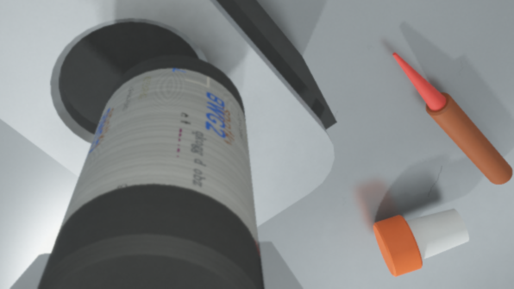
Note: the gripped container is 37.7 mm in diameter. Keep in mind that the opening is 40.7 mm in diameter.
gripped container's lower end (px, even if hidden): (176, 114)
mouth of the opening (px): (133, 90)
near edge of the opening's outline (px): (127, 25)
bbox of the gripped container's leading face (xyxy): [115, 58, 237, 165]
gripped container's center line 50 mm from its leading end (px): (160, 242)
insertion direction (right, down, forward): [-0.15, -0.50, 0.85]
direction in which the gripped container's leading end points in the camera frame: [-0.02, -0.40, 0.92]
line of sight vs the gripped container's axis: 29.7°
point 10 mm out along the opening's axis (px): (133, 111)
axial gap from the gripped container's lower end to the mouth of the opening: 6.7 mm
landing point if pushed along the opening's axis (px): (174, 100)
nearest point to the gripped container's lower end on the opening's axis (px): (133, 103)
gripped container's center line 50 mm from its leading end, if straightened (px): (193, 263)

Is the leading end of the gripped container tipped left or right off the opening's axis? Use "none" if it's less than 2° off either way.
right

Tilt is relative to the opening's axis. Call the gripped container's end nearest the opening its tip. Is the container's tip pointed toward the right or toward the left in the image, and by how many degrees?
Toward the right, 7.3°

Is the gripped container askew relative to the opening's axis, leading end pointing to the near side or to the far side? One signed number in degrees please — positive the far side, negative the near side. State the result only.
6.9

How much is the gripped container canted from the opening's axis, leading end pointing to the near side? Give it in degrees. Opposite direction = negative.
-6.9

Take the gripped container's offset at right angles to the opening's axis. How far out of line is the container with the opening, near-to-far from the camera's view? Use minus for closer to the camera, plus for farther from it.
+4.6 mm

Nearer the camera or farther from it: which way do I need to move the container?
Nearer the camera.
